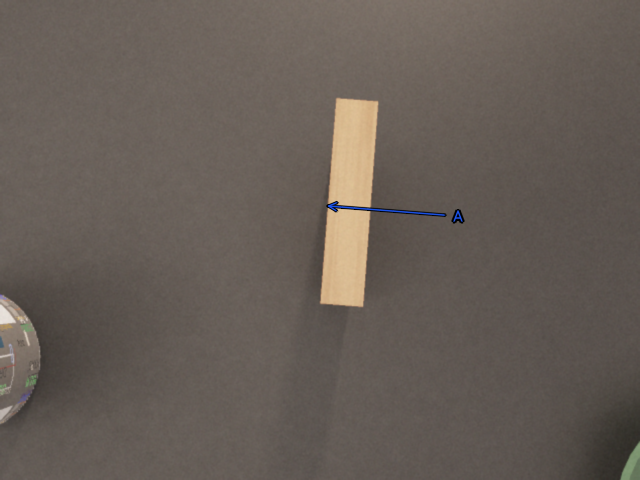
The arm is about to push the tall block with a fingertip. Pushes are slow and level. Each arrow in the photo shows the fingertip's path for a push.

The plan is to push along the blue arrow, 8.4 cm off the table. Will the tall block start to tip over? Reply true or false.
true
